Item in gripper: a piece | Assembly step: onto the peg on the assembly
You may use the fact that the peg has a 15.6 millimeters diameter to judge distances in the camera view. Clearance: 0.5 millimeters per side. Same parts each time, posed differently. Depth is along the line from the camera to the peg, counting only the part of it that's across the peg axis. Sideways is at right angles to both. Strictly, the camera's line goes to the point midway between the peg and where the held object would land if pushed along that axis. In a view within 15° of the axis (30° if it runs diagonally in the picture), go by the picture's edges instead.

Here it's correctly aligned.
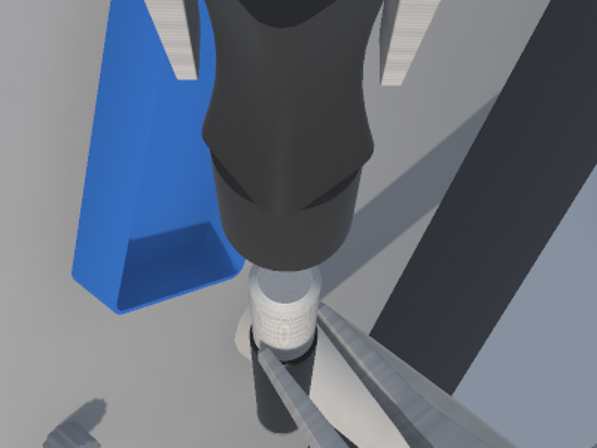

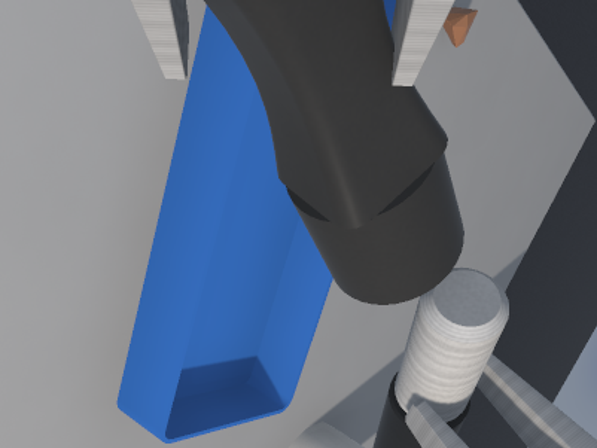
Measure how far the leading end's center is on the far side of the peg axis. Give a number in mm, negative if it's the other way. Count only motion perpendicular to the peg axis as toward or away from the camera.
3
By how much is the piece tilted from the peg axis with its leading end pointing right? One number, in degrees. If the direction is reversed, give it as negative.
20.2
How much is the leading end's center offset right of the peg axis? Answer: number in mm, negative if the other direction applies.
-14

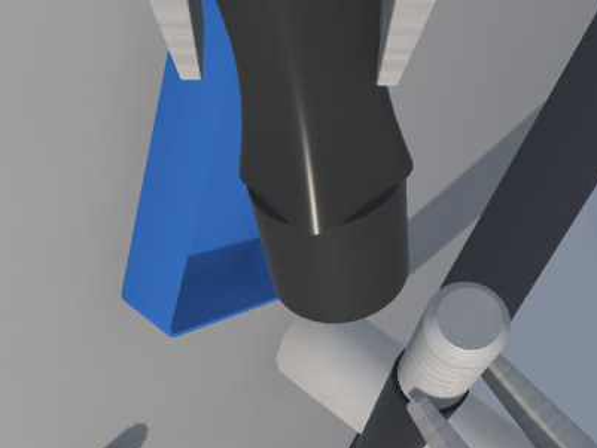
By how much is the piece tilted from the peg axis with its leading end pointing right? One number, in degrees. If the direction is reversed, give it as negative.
15.5
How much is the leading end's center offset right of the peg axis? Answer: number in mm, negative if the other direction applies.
-24

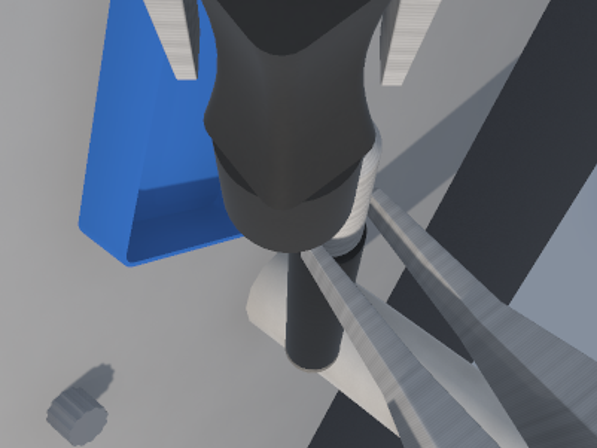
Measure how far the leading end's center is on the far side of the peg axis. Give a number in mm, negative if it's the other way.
-12
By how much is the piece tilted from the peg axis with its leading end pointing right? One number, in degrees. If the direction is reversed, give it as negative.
0.0
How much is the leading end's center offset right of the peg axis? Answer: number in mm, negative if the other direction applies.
-8

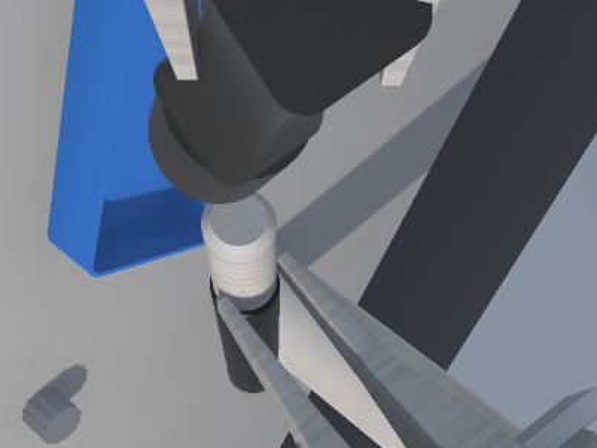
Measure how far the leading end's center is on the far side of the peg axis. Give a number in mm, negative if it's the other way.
4
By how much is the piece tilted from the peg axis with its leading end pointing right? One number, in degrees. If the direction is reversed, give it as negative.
-11.6
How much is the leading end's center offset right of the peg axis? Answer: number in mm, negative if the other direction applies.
-2

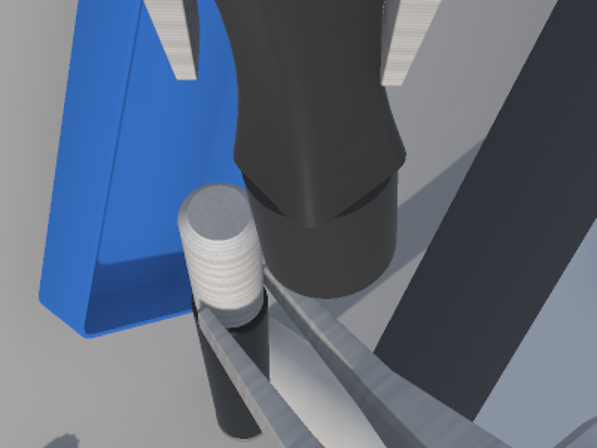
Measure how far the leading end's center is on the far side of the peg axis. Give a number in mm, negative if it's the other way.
-11
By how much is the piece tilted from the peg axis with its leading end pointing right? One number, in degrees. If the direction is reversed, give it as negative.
7.5
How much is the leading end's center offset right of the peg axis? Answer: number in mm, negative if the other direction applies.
19

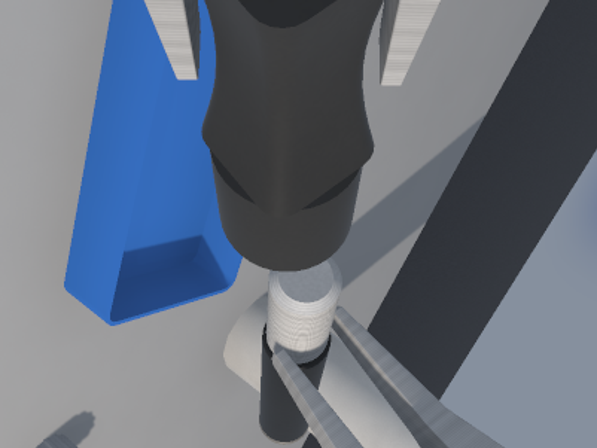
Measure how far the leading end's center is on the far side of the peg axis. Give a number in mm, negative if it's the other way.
-1
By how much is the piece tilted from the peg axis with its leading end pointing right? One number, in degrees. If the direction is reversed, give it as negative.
1.6
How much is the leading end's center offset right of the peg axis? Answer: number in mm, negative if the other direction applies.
-5

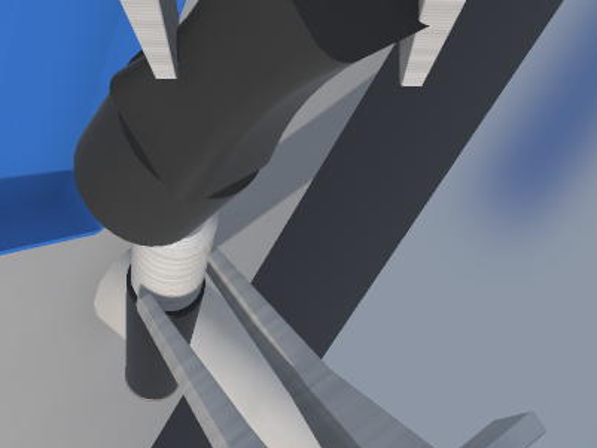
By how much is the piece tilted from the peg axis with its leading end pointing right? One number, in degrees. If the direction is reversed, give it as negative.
-18.9
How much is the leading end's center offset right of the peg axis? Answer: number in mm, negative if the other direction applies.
-6
